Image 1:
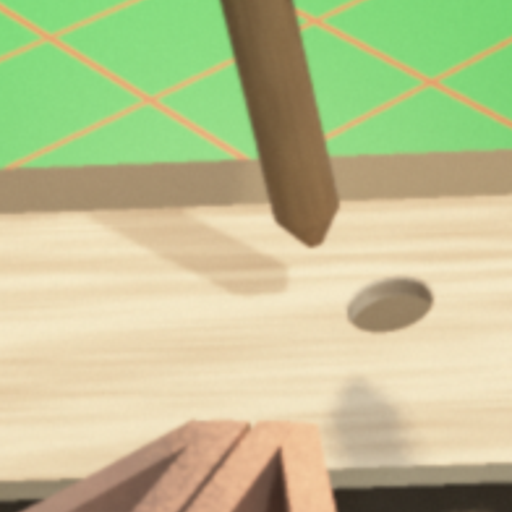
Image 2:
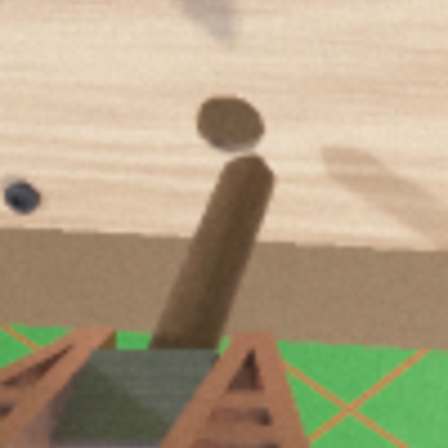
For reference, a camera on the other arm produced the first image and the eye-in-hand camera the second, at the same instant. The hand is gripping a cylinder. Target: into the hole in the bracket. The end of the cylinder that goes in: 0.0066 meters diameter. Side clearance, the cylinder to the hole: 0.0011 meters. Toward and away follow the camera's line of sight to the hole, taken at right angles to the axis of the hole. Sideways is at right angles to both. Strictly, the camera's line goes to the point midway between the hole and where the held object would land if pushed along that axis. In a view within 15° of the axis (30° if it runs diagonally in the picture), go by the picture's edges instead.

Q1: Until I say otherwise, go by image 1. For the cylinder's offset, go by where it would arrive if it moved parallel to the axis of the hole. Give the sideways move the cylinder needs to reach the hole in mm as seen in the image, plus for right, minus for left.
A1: +6.2 mm

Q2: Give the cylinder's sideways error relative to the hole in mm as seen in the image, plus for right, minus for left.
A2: -6.2 mm

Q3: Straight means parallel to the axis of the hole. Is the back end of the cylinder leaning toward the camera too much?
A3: No

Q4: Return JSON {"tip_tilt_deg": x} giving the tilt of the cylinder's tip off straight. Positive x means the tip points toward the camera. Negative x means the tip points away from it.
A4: {"tip_tilt_deg": 2}

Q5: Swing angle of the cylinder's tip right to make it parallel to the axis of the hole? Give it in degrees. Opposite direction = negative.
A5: -1

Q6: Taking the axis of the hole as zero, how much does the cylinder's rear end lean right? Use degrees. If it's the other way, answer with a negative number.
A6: -1
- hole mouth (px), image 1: (389, 303)
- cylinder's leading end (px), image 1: (314, 242)
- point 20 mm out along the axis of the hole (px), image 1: (359, 144)
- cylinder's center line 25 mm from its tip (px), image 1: (263, 28)
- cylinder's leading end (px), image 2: (255, 159)
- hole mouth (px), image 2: (229, 125)
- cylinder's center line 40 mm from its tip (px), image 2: (159, 411)
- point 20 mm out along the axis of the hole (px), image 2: (181, 220)
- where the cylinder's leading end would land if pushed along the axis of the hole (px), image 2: (274, 118)
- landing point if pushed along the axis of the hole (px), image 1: (329, 315)

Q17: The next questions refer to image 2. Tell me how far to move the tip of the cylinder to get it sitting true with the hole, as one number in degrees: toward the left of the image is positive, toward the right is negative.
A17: -2°

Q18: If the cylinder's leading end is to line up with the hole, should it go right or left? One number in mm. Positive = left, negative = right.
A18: 4.7

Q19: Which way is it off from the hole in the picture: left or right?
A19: Right
